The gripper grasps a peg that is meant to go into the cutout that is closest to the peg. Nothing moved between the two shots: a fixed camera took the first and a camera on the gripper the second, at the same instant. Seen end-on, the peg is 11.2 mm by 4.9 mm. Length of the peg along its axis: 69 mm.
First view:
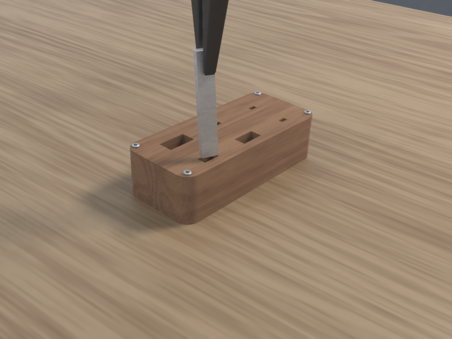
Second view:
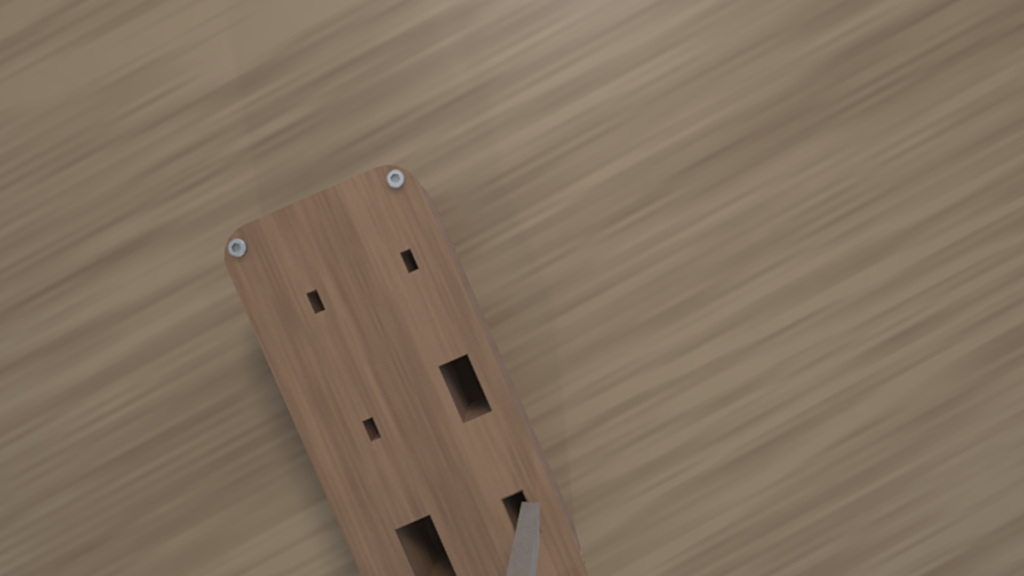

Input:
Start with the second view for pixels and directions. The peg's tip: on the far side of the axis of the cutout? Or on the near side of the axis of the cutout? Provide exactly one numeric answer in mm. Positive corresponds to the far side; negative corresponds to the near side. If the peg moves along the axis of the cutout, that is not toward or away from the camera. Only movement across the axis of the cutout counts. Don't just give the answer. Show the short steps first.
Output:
The second view: leading end at x=530, y=521, cutout at x=520, y=516
The first view: leading end at x=208, y=155, cutout at x=208, y=157
Let g be the gap along the axis, d the offset away from the second view's camera, and s the offset to the right in the second view
s ≈ 2.7 mm
In the second view it looks 1.6 mm out along the axis: 0.34 g + 0.94 d - 0.02 s = 1.6
In the first view it looks 0.9 mm out along the axis: 0.87 g - 0.23 d - 0.44 s = 0.9
Solving: g = 2.6 mm, d = 0.8 mm
=> 0.8

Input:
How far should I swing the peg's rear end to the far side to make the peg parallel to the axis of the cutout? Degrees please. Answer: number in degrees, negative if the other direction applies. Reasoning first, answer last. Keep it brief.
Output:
Leading end at x=530, y=521
30 mm back along its center line: x=522, y=571
If it were straight, that would be at x=535, y=567
The difference has a component of 2.9 px to the far side
At about 4.24 px/mm, that's 2.9 / 4.24 = 0.7 mm
Its rear end leans asin(0.7 / 30) = 1° that way, so its leading end points to the near side
=> -1

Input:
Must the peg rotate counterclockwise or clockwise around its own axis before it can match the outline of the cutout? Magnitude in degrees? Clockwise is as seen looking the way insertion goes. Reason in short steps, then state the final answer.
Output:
Across its leading end, its midline runs from x=522, y=521 to x=539, y=521
Matched to the cutout, that would run from x=522, y=524 to x=538, y=518
So it's rolled about 24° clockwise
=> 24 degrees counterclockwise

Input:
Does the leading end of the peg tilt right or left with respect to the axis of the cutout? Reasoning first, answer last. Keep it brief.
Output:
Leading end at x=530, y=521
30 mm back along its center line: x=522, y=571
If it were straight, that would be at x=535, y=567
The difference has a component of 13.1 px left
At about 4.25 px/mm, that's 13.1 / 4.25 = 3.1 mm
Its rear end leans asin(3.1 / 30) = 6° that way, so its leading end points right
=> Right

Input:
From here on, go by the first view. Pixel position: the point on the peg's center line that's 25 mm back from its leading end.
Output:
x=207, y=119

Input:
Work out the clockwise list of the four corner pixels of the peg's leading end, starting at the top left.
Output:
x=199, y=156, x=215, y=152, x=218, y=155, x=202, y=158

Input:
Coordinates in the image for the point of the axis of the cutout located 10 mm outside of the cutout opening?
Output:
x=208, y=143

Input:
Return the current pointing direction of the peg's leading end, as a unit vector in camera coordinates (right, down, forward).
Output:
[0.03, 0.90, 0.44]

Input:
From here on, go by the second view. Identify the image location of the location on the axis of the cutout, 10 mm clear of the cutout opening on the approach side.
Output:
x=521, y=529

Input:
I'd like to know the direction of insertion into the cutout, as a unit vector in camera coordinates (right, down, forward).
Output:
[0.00, -0.01, 1.00]

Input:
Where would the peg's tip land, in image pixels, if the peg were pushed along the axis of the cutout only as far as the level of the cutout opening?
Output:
x=530, y=518

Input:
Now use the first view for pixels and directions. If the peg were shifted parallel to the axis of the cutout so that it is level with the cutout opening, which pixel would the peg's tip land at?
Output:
x=208, y=159

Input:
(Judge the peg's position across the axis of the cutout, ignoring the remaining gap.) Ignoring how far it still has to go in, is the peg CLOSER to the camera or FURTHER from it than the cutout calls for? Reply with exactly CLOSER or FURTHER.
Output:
CLOSER

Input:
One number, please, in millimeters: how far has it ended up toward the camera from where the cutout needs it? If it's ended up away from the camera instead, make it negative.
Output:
+2.8 mm
